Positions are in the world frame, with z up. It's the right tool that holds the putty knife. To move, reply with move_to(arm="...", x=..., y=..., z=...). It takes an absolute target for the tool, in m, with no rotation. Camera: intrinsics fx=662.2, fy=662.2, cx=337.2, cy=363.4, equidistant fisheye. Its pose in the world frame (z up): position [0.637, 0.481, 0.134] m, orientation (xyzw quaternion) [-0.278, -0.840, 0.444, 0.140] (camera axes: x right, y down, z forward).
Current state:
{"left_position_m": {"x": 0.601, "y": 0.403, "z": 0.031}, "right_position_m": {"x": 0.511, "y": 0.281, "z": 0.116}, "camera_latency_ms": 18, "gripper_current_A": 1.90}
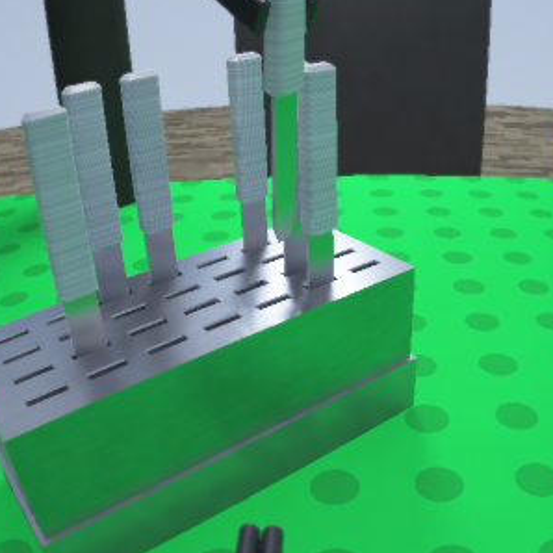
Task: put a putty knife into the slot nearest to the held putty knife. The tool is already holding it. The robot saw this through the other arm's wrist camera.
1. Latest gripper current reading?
1.90 A
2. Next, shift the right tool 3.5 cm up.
move_to(arm="right", x=0.511, y=0.281, z=0.151)
